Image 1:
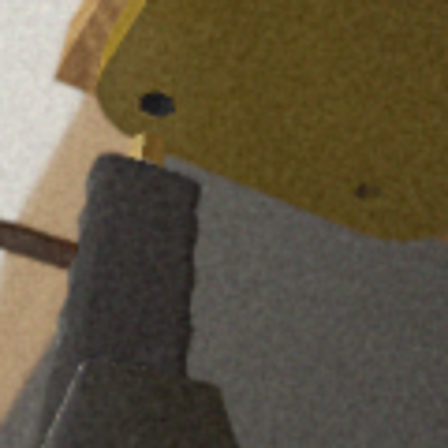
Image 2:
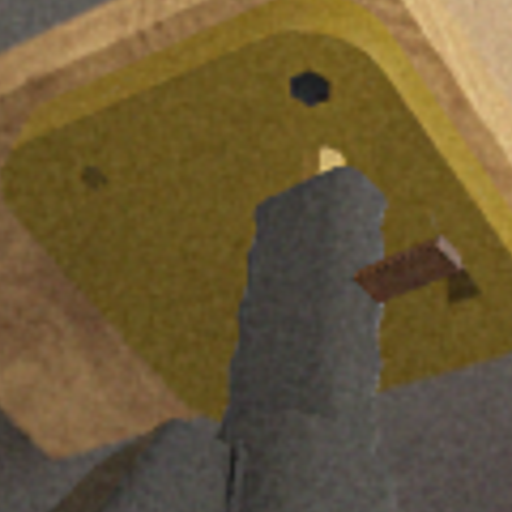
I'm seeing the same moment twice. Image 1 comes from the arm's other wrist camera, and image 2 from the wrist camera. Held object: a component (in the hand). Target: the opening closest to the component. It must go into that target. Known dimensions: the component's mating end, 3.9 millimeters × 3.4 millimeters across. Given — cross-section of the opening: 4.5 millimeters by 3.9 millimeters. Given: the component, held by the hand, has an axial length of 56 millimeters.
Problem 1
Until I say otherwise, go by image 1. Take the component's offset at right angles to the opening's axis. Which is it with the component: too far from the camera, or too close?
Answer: Too close to the camera, 2.7 mm.

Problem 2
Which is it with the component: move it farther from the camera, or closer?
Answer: Move it farther from the camera, 2.7 mm.

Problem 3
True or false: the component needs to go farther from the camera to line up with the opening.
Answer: True

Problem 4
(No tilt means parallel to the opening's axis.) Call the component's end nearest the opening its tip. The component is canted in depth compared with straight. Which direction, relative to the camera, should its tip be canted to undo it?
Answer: Toward the camera
